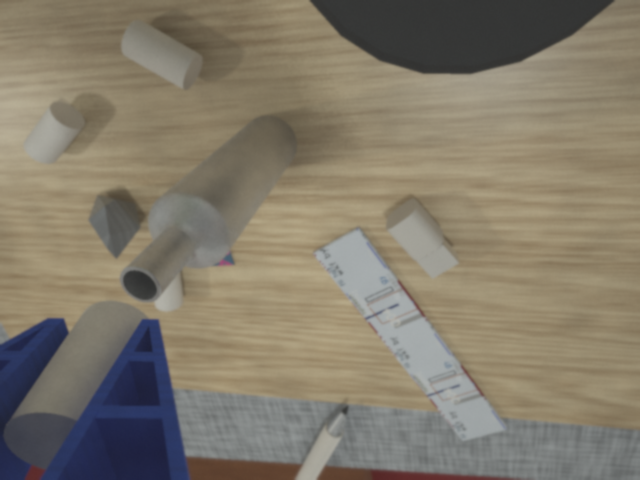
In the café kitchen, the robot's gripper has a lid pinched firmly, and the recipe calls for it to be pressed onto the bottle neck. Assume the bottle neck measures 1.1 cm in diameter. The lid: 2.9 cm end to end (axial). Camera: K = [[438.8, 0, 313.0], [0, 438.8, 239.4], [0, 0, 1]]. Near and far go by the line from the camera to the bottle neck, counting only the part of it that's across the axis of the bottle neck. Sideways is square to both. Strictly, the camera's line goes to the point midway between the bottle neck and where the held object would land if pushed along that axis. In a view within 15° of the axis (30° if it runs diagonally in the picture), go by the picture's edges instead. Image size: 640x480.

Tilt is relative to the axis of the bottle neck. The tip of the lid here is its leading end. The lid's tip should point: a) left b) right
b
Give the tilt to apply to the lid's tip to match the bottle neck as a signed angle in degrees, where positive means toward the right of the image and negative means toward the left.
+9.0°
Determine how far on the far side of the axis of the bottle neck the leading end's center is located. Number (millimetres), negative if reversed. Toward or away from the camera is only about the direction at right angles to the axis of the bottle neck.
1.2
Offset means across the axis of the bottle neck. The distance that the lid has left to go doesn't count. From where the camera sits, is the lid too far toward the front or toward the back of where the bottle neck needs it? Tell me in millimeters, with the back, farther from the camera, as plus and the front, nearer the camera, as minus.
+1.2 mm
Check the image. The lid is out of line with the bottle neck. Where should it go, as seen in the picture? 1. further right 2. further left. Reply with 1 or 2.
2
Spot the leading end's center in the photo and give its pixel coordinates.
(118, 328)
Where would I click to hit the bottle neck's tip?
(139, 285)
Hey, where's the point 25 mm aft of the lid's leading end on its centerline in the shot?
(65, 424)
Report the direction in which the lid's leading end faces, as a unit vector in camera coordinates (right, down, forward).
[-0.01, -0.51, 0.86]
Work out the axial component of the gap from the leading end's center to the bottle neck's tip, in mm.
12.5 mm
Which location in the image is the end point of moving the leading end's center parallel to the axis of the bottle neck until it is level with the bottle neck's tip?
(147, 295)
